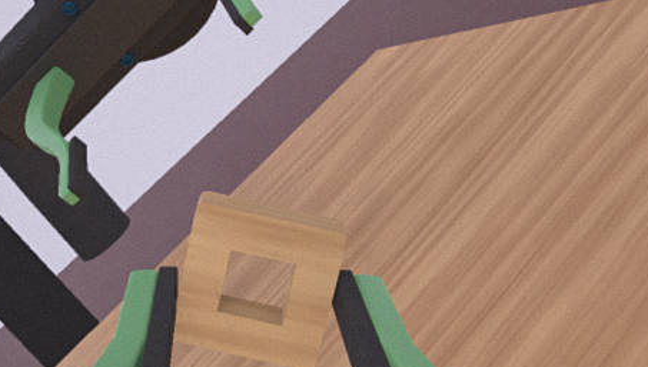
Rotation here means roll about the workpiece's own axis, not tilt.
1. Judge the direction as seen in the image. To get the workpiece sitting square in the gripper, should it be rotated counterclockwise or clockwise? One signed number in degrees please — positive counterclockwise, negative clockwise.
10
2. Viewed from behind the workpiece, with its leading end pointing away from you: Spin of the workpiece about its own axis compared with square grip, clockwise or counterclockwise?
clockwise
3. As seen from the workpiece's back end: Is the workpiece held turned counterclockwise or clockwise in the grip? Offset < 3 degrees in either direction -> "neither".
clockwise
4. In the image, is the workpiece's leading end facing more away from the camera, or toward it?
away
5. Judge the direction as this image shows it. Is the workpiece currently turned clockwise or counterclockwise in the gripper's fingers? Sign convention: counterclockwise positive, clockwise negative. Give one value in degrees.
-10
